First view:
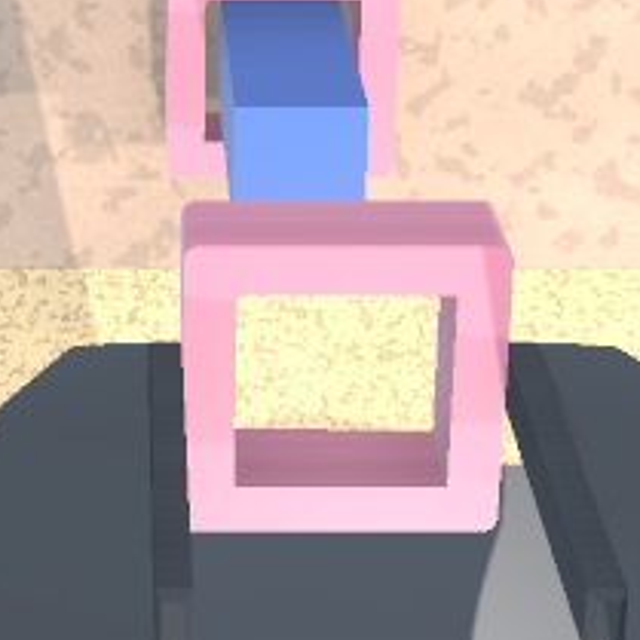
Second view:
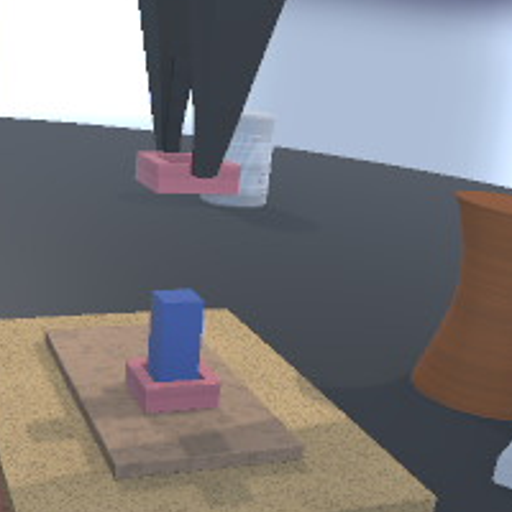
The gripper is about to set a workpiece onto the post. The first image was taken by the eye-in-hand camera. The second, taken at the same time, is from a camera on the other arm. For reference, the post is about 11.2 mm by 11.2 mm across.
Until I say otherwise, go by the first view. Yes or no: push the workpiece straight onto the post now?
Yes. It's lined up and straight, so push it straight on.
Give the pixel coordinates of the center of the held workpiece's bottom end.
(333, 338)
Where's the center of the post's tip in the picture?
(300, 168)
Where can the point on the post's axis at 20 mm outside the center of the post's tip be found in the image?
(320, 278)
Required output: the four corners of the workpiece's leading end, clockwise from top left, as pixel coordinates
(181, 198), (496, 198), (479, 472), (178, 472)
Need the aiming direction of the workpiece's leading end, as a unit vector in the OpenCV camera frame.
[0.00, -0.32, 0.95]
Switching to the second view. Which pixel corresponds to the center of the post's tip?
(177, 295)
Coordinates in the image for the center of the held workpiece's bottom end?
(185, 186)
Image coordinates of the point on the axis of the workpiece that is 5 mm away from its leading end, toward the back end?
(186, 167)
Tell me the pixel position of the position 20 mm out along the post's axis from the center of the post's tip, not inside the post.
(183, 223)
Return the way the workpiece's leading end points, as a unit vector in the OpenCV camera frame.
[-0.12, 0.88, 0.46]
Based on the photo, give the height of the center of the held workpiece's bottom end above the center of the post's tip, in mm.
30
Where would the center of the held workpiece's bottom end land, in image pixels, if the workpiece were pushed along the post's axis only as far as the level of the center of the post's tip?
(176, 295)
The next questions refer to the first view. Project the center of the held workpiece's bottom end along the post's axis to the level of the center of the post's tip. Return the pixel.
(300, 163)
